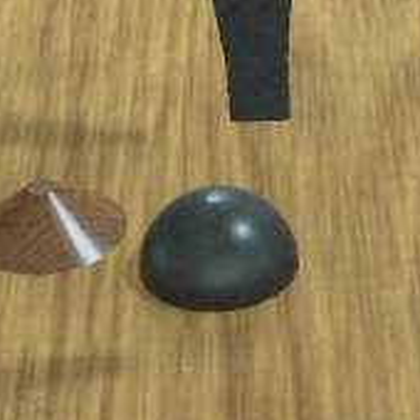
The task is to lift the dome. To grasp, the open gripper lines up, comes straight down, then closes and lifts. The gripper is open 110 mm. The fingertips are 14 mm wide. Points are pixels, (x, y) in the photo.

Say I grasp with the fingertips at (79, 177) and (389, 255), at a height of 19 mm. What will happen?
It slips out of the fingers as they lift.
